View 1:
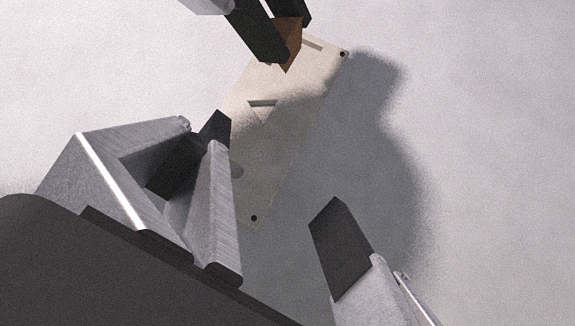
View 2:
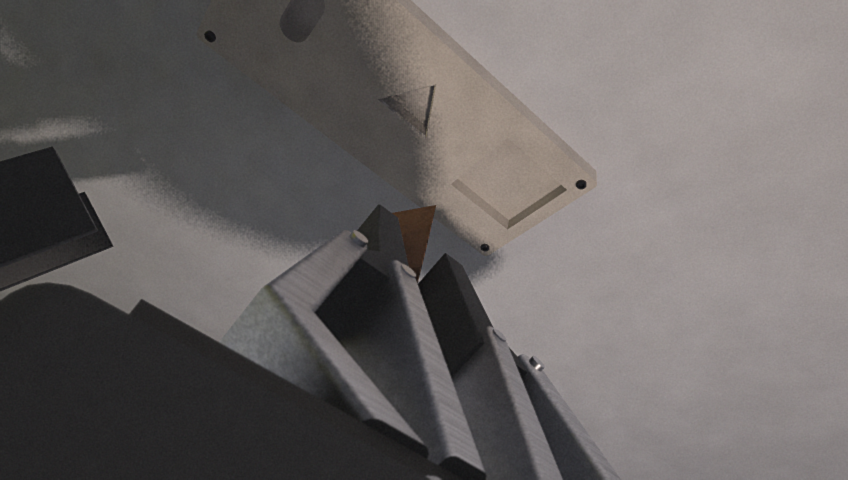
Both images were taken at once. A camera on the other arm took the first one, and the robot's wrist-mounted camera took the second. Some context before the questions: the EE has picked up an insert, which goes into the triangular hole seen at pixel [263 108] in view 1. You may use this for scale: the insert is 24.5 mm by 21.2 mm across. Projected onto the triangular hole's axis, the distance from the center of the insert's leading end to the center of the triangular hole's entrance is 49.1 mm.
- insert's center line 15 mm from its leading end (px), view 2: (406, 248)
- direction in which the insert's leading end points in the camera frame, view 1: [-0.01, 0.34, 0.94]
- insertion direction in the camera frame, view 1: [-0.02, 0.31, 0.95]
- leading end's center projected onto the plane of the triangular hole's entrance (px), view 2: (438, 150)
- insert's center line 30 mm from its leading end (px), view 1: (284, 29)
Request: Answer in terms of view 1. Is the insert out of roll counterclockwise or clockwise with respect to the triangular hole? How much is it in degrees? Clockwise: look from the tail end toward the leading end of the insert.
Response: 0.0°
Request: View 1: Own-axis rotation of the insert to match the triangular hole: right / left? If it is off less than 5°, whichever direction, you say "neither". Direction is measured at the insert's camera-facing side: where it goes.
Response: neither
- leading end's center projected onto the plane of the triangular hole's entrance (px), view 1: (284, 91)
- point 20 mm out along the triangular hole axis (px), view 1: (261, 96)
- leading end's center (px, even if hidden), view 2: (413, 221)
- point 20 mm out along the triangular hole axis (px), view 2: (401, 133)
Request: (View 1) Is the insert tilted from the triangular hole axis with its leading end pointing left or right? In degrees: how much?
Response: right, 0.4°
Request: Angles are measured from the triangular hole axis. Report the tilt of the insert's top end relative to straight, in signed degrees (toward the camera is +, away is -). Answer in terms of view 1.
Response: -2.1°
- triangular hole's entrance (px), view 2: (413, 108)
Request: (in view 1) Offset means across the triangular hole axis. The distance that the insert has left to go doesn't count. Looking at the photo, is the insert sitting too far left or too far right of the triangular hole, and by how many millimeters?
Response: Too far right, 18.0 mm
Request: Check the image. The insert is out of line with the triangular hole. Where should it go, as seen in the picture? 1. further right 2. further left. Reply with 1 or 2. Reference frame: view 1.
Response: 2
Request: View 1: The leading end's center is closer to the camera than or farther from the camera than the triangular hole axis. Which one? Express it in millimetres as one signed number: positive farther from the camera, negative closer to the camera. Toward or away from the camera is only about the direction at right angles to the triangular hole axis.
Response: 14.8
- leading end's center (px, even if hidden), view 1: (284, 57)
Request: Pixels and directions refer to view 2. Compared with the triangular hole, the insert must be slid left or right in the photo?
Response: Left
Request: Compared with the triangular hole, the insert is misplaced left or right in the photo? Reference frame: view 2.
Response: Right
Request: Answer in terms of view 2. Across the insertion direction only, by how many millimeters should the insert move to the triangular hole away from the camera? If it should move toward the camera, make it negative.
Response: -15.5 mm
